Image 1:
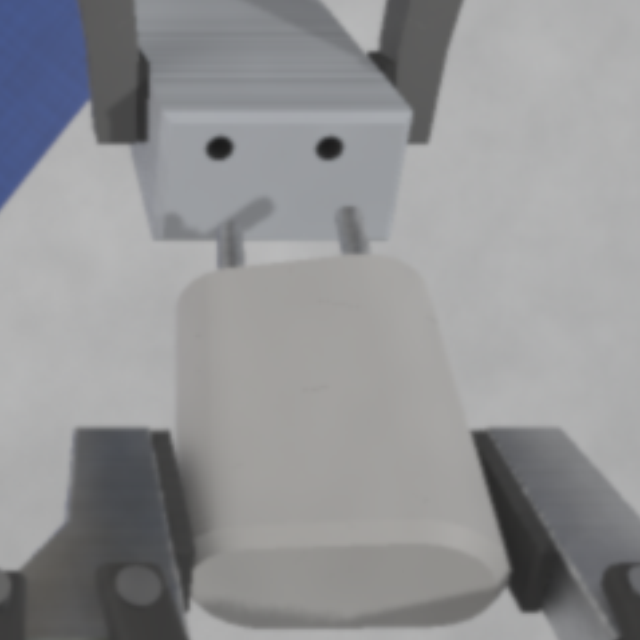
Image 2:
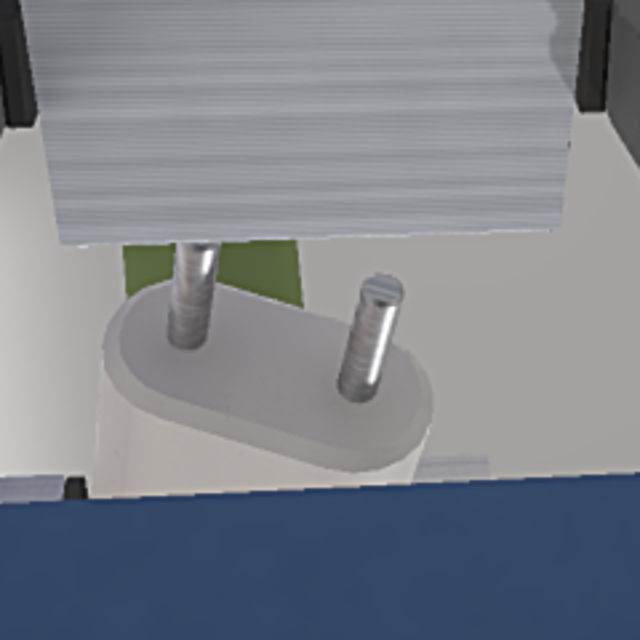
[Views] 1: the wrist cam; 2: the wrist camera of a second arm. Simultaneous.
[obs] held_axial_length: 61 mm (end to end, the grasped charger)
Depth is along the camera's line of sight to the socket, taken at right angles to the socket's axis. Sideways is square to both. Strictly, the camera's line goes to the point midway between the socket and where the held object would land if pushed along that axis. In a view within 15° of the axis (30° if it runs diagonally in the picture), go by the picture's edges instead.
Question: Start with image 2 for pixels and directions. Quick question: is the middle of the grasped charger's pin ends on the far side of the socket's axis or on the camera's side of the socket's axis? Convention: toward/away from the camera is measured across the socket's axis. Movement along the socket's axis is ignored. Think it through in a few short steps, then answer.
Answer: Image 2: leading end at (292, 259), socket at (292, 203)
Image 1: leading end at (287, 221), socket at (274, 148)
Let g be the gap along the axis, d the offset away from image 2's camera, and s the offset to the right in image 2
s ≈ -0.3 mm
In image 2 it looks 5.6 mm out along the axis: 0.76 g - 0.65 d = 5.6
In image 1 it looks 11.5 mm out along the axis: 0.54 g + 0.73 d + 0.42 s = 11.5
Solving: g = 12.9 mm, d = 6.4 mm
=> far side

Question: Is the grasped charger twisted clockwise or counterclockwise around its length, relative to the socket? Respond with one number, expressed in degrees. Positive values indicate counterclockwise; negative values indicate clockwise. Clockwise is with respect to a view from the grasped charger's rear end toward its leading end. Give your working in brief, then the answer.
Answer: Across its leading end, its midline runs from (180, 225) to (404, 293)
Matched to the socket, that would run from (173, 251) to (407, 267)
So it's rolled about 17° counterclockwise
=> 17

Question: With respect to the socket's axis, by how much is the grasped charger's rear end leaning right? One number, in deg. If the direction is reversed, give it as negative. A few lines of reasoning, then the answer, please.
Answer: Leading end at (292, 259)
30 mm back along its center line: (258, 427)
If it were straight, that would be at (300, 459)
The difference has a component of 40.3 px left
At about 9.02 px/mm, that's 40.3 / 9.02 = 4.5 mm
Its rear end leans asin(4.5 / 30) = 9° that way, so its leading end points right
=> -9

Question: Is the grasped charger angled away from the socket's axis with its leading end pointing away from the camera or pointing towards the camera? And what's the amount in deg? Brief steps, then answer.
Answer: Leading end at (292, 259)
30 mm back along its center line: (258, 427)
If it were straight, that would be at (300, 459)
The difference has a component of 30.5 px away from the camera
At about 6.92 px/mm, that's 30.5 / 6.92 = 4.4 mm
Its rear end leans asin(4.4 / 30) = 8° that way, so its leading end points towards the camera
=> 8° towards

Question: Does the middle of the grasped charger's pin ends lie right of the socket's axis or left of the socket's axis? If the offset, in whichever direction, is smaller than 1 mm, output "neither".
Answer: neither

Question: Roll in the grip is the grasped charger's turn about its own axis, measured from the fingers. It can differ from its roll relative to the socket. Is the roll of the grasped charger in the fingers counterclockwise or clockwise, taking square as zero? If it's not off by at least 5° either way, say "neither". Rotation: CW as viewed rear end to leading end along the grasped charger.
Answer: counterclockwise
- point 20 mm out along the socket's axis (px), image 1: (307, 212)
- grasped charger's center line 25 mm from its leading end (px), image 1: (303, 338)
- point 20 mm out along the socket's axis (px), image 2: (298, 357)
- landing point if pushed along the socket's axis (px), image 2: (288, 158)
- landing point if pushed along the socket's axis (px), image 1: (268, 180)
